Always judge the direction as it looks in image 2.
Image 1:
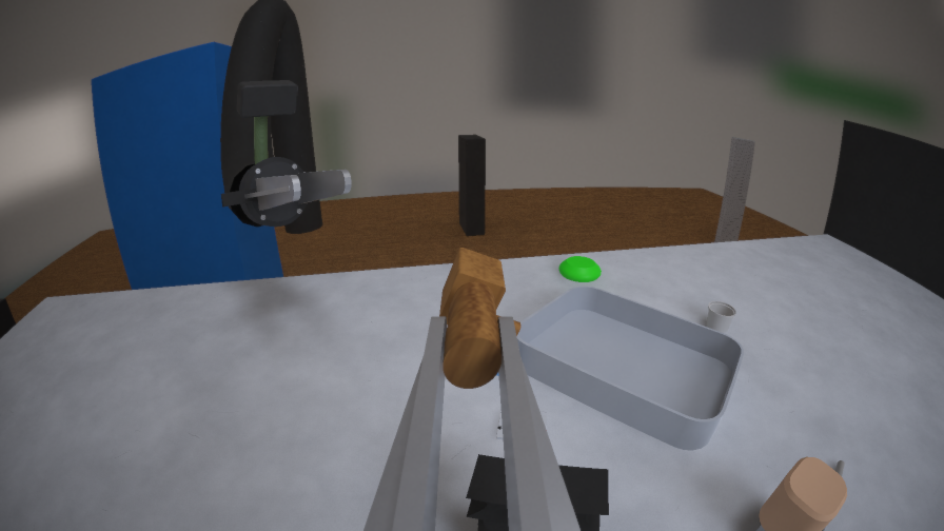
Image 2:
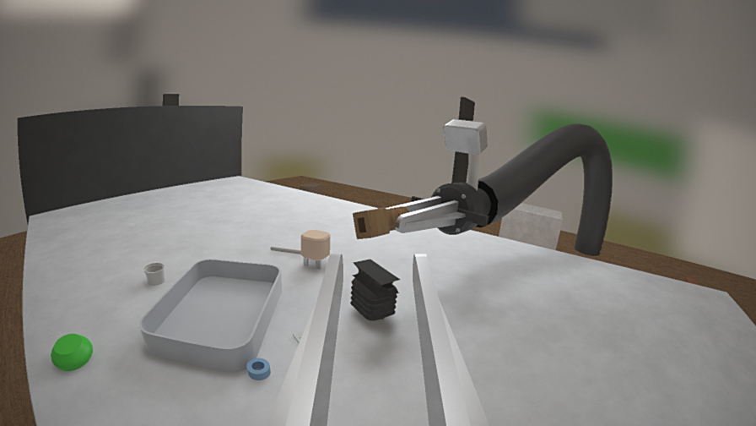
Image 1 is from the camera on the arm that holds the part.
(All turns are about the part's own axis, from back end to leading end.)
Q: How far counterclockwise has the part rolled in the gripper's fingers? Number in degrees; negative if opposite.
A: 21
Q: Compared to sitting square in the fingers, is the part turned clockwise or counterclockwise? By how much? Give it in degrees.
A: 21° counterclockwise
